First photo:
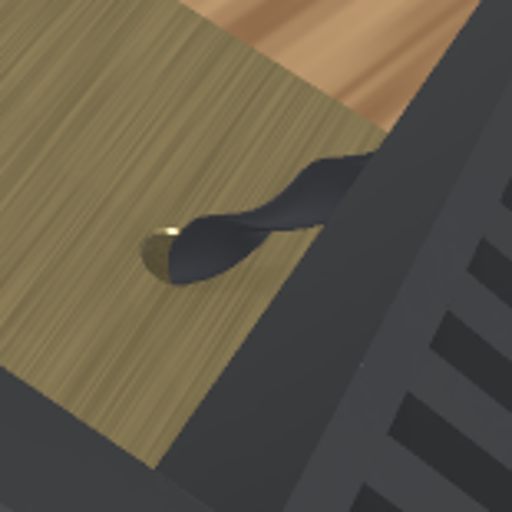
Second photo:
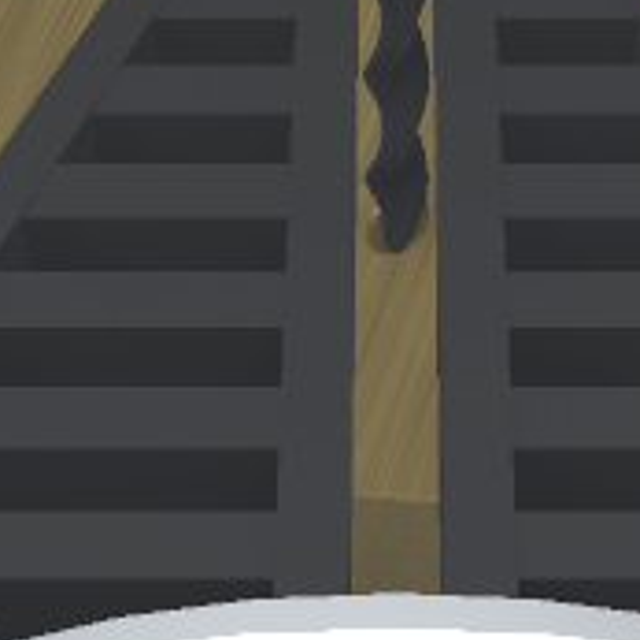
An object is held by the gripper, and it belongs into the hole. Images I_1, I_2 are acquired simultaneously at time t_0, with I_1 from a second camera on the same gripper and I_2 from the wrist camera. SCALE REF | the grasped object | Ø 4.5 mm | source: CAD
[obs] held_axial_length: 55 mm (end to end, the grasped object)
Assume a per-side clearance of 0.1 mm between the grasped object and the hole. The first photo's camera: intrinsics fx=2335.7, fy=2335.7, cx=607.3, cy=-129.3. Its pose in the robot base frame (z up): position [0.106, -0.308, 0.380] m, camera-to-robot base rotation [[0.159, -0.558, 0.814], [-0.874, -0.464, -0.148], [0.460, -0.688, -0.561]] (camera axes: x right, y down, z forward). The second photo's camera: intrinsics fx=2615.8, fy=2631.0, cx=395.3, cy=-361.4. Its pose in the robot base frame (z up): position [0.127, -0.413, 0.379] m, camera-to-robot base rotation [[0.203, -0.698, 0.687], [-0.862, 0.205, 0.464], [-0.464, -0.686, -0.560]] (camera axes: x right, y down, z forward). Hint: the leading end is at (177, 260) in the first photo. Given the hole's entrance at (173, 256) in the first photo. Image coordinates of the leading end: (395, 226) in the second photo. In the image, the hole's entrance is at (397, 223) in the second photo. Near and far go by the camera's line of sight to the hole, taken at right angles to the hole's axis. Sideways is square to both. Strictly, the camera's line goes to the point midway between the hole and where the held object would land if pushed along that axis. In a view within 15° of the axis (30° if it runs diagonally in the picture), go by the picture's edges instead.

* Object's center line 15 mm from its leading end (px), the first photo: (335, 185)
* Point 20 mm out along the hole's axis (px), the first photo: (275, 85)
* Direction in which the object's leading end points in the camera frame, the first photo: [-0.82, 0.42, 0.39]
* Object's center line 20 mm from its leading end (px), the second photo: (395, 44)
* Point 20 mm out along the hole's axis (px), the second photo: (257, 52)
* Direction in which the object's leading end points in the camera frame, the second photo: [0.00, 0.74, 0.67]
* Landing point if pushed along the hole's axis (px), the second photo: (400, 231)
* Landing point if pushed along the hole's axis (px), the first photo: (174, 265)
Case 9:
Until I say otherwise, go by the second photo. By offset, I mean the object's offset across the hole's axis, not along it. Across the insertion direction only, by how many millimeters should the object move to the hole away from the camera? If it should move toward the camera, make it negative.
+1 mm
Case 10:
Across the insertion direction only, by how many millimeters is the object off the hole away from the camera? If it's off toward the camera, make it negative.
-1 mm
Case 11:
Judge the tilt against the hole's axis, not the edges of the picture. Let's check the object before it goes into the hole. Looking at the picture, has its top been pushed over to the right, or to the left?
Right
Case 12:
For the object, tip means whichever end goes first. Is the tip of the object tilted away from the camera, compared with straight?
Yes
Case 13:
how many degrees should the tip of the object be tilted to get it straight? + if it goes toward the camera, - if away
+18°
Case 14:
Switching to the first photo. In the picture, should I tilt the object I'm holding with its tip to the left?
No
